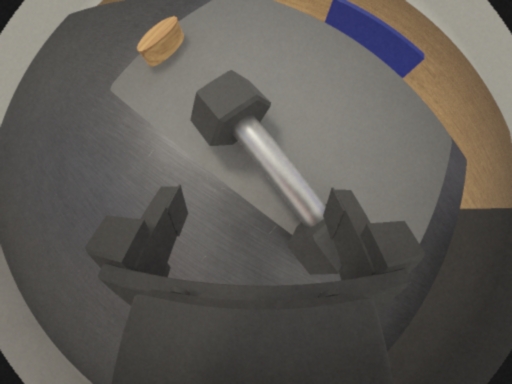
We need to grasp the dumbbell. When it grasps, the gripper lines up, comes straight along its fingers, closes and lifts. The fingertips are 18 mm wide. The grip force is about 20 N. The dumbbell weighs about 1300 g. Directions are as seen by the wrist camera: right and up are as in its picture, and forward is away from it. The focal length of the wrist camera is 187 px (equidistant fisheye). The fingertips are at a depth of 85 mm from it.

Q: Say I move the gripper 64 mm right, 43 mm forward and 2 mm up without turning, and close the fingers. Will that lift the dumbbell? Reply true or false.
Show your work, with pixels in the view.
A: Open fingertips: (299, 194) and (378, 195)
Their height above the table: 50 mm
Way in: clear.
The fingers overlap it by 18 mm from their tips.
They meet a corner or a slope.
That's too steep for friction to hold.
Answer: false
